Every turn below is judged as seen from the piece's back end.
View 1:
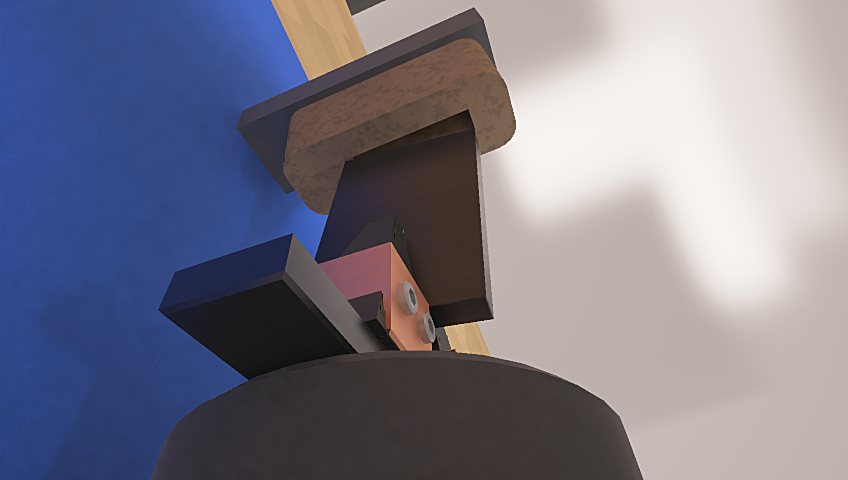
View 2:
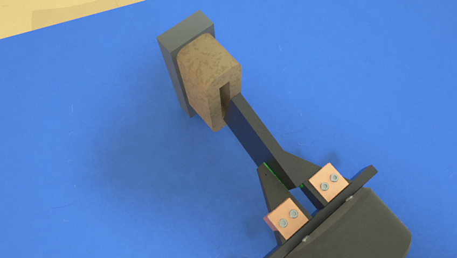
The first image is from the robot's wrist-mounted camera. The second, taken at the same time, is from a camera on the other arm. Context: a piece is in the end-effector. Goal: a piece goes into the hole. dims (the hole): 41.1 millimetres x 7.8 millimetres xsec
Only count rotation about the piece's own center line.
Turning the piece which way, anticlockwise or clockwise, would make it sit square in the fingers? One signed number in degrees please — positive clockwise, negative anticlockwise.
-3
